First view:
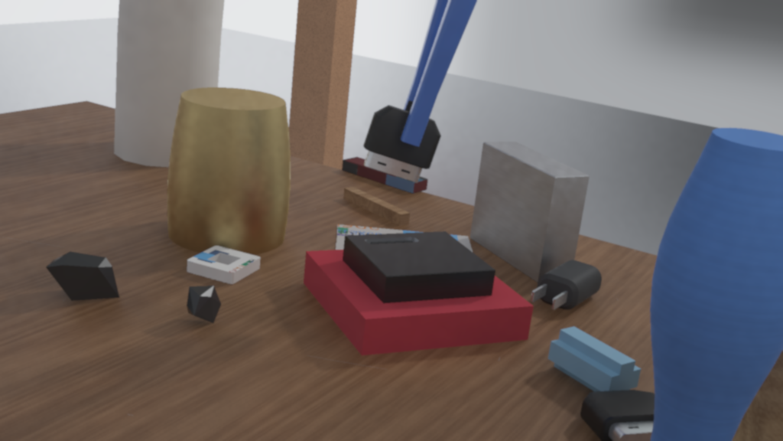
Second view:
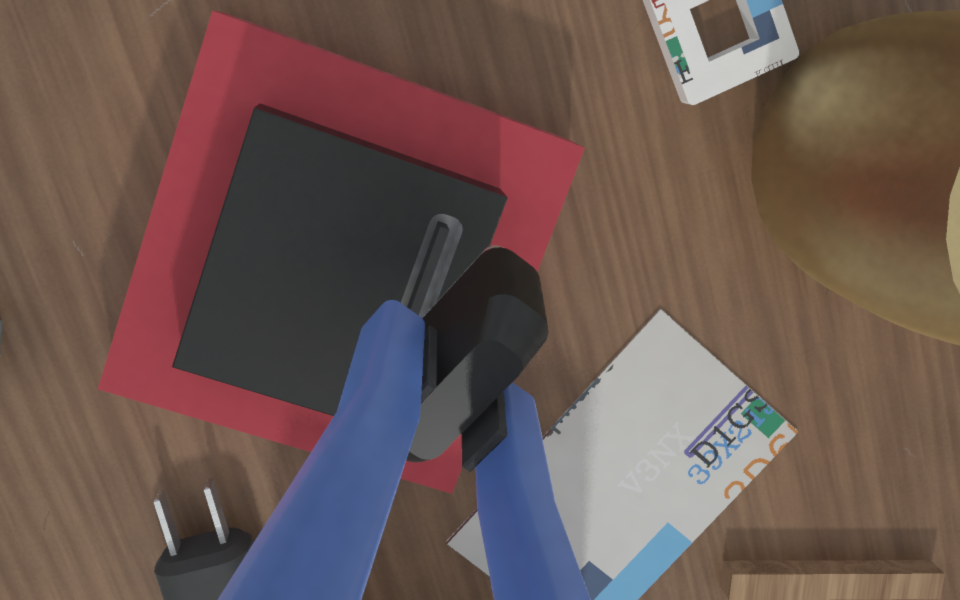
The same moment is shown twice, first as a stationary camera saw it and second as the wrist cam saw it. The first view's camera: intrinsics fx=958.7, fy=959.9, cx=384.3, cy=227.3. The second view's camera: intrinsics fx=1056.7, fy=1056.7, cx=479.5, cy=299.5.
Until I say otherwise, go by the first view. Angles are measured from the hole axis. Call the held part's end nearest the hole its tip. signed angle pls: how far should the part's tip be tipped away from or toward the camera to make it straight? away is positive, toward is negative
+6°
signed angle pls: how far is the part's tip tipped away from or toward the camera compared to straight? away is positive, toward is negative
-6°
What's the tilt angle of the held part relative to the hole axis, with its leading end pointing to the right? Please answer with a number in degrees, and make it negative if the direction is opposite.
-13
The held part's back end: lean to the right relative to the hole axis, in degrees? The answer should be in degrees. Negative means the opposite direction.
+13
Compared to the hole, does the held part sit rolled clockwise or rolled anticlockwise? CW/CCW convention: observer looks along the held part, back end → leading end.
Clockwise
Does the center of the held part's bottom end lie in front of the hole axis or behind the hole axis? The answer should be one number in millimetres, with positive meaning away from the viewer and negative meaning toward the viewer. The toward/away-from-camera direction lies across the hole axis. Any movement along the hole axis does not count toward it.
+0.2
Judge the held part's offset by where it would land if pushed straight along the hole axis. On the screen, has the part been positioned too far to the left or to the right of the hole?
It has been positioned too far to the left.
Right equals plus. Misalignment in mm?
-4.6 mm
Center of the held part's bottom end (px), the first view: (390, 173)
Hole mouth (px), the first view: (392, 240)
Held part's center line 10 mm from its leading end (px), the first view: (396, 155)
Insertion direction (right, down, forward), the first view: [-0.10, 0.94, 0.32]
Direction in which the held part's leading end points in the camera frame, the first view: [-0.32, 0.92, 0.22]
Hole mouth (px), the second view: (427, 278)
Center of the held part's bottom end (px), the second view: (457, 305)
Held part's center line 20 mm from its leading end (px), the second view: (457, 360)
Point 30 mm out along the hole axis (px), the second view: (436, 313)
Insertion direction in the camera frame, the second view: [-0.11, -0.24, 0.96]
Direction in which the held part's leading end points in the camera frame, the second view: [-0.02, -0.46, 0.89]
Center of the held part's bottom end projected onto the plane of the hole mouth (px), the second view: (442, 264)
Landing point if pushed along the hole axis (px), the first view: (383, 239)
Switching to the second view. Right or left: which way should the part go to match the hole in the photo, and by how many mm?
Left, 3.5 mm
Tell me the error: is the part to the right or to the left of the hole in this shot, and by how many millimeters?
To the right, 3.5 millimeters
